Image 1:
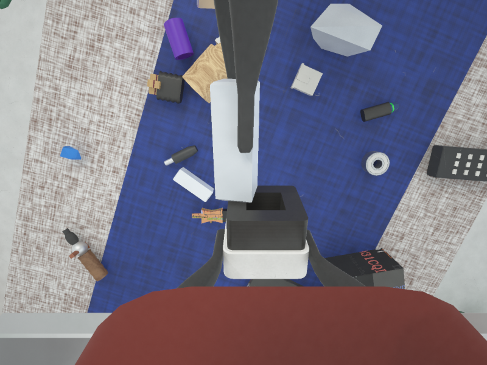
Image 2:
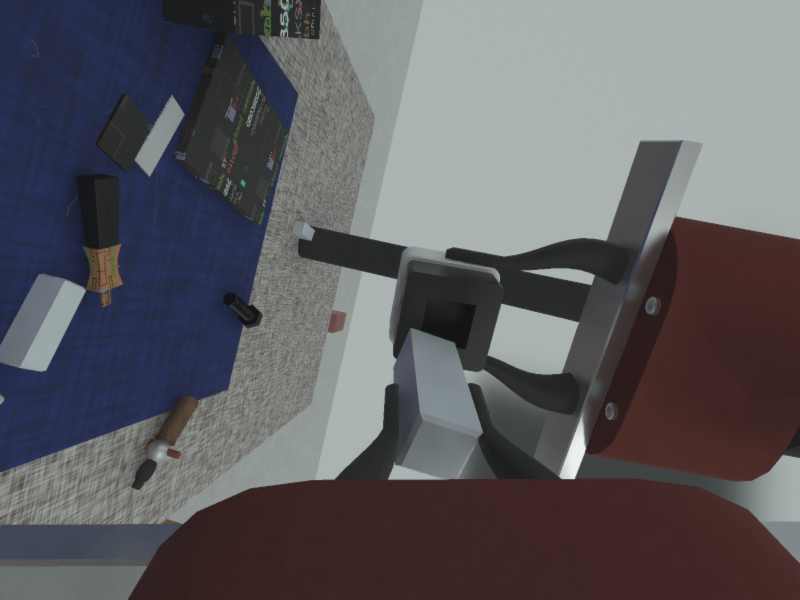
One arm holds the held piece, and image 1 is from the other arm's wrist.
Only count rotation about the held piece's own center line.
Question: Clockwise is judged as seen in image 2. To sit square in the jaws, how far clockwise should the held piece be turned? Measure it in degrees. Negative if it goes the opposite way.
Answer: -21

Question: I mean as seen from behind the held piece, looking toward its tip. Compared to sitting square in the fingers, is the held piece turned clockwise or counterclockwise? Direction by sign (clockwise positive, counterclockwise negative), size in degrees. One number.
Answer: 21

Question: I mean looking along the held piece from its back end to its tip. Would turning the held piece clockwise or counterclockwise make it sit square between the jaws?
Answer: counterclockwise

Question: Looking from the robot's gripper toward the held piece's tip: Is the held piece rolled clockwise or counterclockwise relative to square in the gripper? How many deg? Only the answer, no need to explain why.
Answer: 21 deg clockwise
